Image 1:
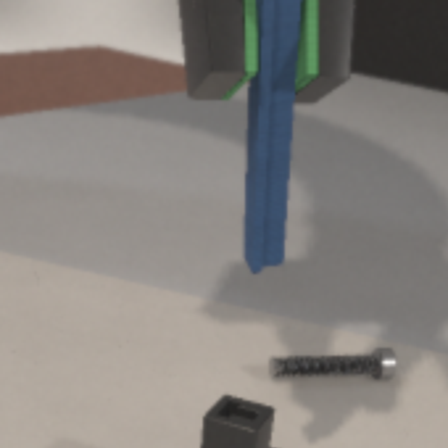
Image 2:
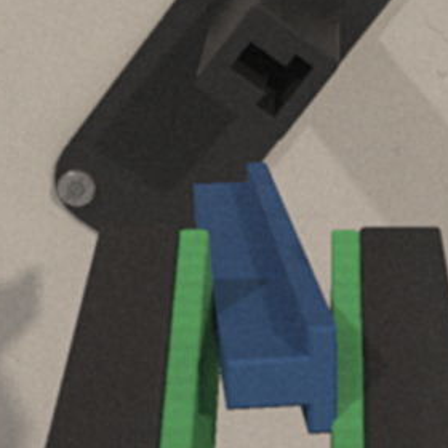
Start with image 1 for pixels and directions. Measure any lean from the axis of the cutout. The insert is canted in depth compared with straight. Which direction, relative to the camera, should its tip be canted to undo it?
Toward the camera

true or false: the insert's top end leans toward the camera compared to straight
true

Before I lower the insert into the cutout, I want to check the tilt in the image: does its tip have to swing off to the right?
No

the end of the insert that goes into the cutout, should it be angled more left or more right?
left

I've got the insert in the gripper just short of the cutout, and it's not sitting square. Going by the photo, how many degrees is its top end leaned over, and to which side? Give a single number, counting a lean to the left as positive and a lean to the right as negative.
4°

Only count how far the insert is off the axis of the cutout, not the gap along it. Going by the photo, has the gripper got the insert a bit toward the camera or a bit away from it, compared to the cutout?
A bit away from the camera, 3.3 mm.

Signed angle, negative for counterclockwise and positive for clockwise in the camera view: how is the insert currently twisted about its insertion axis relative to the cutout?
-37°

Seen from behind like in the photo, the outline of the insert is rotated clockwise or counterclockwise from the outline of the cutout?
counterclockwise

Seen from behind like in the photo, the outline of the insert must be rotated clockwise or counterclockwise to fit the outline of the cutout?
clockwise

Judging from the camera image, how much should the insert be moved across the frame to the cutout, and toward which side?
1.9 mm toward the left

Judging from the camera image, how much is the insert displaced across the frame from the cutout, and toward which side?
1.9 mm toward the right
